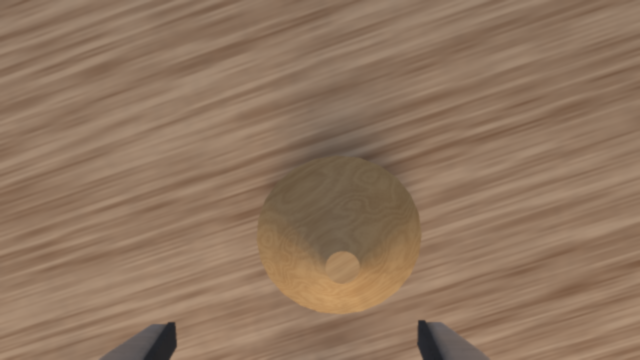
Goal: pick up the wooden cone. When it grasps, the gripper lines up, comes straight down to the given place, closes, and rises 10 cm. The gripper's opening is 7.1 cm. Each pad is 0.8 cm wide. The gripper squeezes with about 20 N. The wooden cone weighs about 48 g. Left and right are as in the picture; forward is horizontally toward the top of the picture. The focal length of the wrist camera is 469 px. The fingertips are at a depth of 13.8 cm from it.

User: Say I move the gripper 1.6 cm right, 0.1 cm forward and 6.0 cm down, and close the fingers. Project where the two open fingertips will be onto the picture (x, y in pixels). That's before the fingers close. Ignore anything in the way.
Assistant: [257, 258] and [426, 257]

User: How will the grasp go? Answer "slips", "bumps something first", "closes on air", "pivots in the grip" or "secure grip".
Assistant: slips
